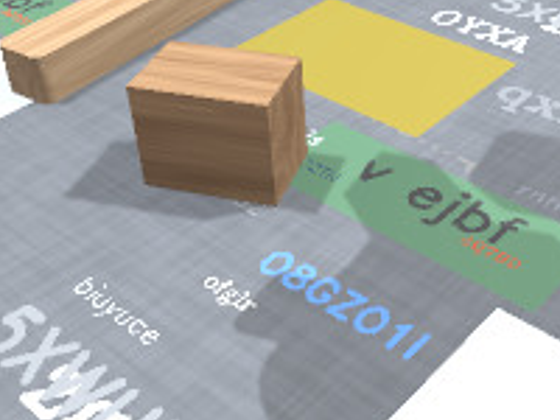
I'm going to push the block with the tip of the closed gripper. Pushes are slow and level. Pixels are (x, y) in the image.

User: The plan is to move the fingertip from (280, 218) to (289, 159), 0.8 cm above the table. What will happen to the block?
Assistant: It slides, and turns counterclockwise by about 40° (seen from above).
